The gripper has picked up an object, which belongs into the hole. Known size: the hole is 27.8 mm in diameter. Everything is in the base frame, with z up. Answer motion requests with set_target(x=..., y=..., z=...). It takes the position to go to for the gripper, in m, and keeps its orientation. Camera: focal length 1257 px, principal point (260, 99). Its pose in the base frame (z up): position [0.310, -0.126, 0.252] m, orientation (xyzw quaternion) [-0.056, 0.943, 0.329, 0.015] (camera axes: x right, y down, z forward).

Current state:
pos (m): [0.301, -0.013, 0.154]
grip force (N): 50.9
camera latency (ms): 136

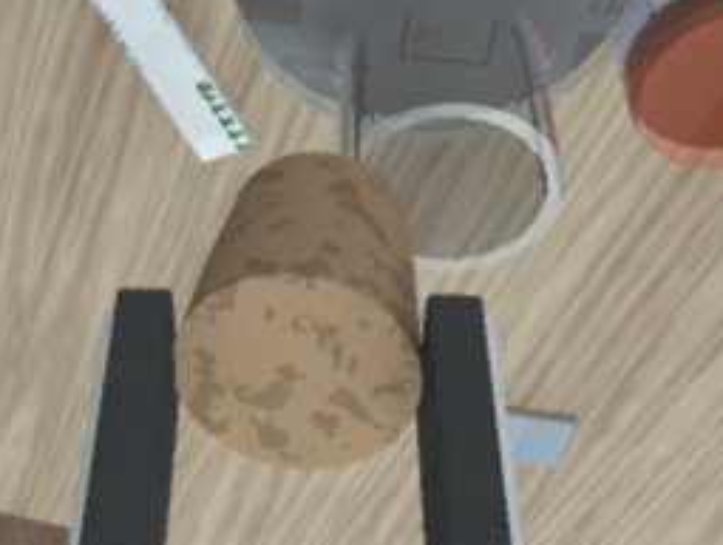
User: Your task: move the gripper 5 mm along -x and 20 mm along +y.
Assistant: set_target(x=0.296, y=0.007, z=0.154)
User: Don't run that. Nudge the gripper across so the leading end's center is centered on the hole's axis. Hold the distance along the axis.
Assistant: set_target(x=0.282, y=-0.011, z=0.154)
